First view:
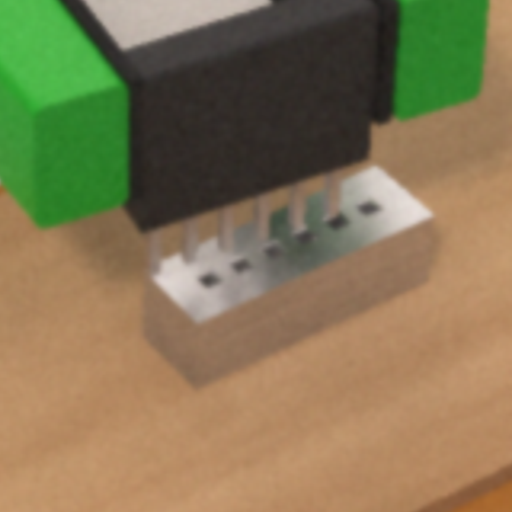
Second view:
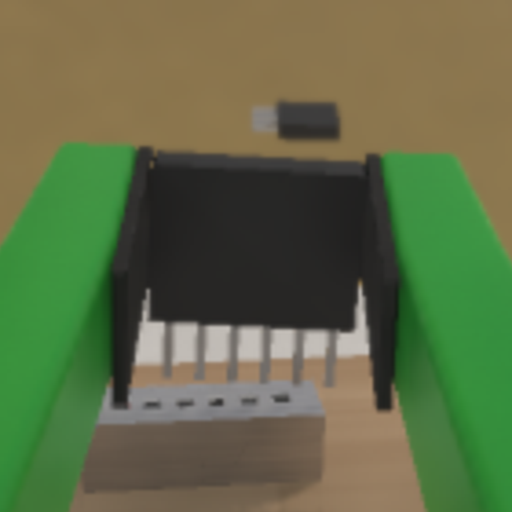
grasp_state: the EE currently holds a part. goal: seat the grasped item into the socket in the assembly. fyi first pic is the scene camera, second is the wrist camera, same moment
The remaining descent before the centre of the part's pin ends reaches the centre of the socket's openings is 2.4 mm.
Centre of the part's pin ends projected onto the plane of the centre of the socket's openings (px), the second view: (247, 400)
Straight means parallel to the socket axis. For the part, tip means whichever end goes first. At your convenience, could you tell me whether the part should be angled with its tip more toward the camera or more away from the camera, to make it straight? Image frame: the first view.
Toward
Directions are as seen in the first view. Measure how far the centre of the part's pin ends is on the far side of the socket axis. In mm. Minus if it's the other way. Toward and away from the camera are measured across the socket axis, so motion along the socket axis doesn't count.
-2.9
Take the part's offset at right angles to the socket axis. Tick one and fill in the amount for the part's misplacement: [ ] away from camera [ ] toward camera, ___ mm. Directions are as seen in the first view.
Toward camera, 2.9 mm
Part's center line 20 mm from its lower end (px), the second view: (258, 205)
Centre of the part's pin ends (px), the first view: (243, 242)
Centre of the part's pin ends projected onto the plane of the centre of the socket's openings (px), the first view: (242, 261)
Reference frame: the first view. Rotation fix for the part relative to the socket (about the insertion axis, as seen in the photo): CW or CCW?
CCW
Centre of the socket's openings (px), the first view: (289, 242)
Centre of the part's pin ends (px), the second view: (248, 381)
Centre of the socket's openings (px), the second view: (201, 401)
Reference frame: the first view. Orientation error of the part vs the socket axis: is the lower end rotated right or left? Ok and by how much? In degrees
0°
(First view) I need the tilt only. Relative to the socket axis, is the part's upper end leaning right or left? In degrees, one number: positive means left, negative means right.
0
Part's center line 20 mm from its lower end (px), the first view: (247, 71)
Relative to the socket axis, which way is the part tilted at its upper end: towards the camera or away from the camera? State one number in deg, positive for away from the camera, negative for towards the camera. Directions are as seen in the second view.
2
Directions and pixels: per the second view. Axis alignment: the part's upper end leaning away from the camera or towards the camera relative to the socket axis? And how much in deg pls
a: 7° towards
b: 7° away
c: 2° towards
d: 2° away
d
